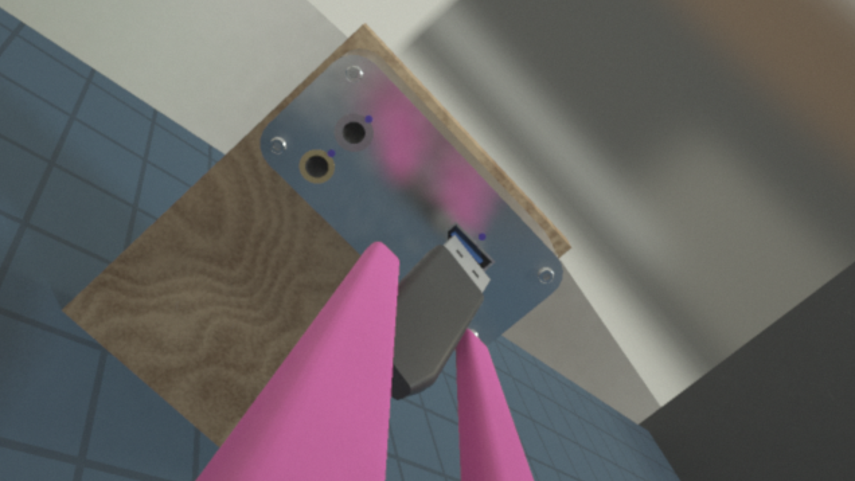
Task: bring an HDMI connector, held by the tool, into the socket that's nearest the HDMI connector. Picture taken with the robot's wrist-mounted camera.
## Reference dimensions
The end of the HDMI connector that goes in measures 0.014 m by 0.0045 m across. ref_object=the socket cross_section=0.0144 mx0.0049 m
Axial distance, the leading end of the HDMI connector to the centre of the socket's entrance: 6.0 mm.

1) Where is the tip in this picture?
x=466, y=261

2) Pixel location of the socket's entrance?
x=467, y=249

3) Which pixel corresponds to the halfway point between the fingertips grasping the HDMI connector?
x=427, y=299

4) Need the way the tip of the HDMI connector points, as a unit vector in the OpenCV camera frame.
[0.37, -0.16, 0.92]

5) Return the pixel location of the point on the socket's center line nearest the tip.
x=468, y=259

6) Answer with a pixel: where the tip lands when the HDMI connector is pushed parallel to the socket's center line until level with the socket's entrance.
x=464, y=251

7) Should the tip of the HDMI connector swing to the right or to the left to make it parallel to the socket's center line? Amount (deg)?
21 deg left

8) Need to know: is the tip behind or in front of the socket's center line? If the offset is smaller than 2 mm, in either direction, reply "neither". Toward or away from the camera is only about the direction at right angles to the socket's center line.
neither

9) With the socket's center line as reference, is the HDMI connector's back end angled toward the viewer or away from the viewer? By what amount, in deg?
5 deg toward

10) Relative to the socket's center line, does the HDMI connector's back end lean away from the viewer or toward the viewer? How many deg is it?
5 deg toward
